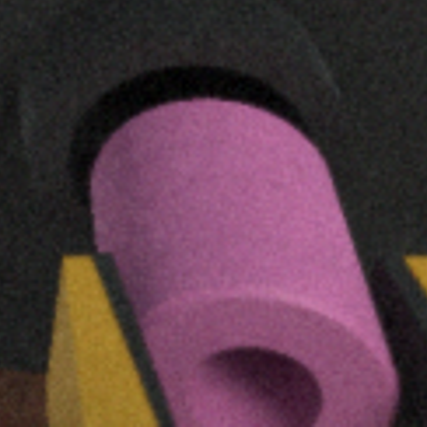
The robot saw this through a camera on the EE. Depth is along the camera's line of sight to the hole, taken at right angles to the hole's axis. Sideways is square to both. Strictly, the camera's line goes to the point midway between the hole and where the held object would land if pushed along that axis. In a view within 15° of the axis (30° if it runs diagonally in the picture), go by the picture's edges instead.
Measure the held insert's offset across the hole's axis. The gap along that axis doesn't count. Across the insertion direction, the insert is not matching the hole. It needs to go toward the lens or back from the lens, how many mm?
Toward the lens, 2.6 mm.

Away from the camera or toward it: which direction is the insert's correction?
Toward the camera.

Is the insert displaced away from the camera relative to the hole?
Yes

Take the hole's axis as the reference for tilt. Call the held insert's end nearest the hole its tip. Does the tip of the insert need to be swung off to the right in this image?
No.

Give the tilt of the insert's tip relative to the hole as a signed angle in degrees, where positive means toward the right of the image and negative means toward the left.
+4°

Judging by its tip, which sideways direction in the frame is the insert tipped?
Right

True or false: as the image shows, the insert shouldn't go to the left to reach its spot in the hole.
False

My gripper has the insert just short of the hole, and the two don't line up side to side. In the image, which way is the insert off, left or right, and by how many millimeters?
Right, 0.9 mm

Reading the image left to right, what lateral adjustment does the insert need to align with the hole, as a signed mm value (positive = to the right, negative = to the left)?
-0.9 mm

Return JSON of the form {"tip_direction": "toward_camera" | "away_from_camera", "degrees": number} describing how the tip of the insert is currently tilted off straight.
{"tip_direction": "away_from_camera", "degrees": 3}

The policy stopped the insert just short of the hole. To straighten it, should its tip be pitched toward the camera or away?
Its tip should be pitched toward the camera.
